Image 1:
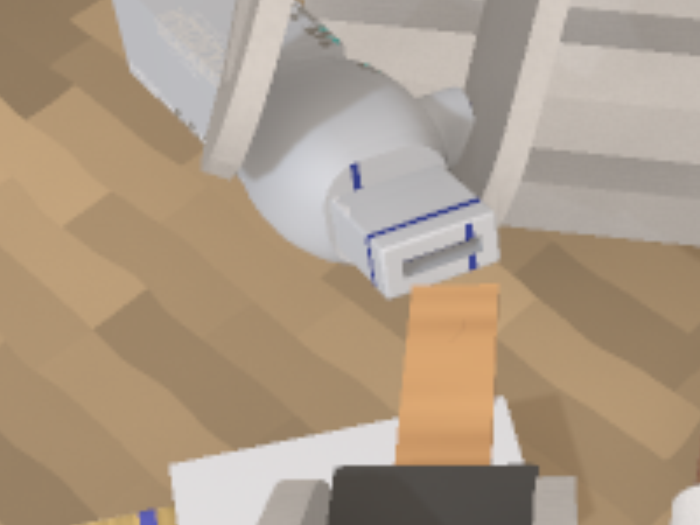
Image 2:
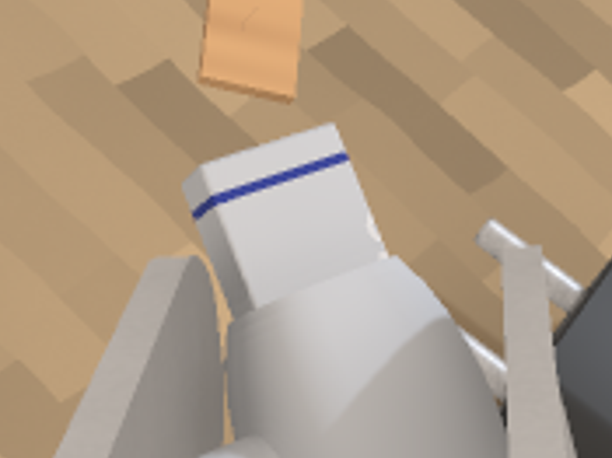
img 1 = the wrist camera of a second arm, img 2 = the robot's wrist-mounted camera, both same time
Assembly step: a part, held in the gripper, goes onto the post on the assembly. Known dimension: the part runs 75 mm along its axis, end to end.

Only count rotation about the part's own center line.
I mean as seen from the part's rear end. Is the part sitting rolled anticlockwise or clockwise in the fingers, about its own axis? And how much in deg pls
clockwise, 29°
